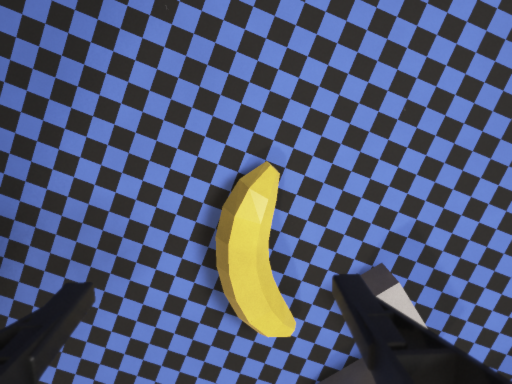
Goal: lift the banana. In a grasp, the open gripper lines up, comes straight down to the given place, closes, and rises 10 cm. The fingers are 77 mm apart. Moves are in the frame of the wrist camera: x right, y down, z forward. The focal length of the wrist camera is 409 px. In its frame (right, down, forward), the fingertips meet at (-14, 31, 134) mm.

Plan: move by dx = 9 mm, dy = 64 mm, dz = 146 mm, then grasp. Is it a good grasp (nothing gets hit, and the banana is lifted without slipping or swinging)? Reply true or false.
false

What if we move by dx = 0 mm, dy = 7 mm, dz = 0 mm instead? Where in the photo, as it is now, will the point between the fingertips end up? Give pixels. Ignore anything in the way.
(214, 308)
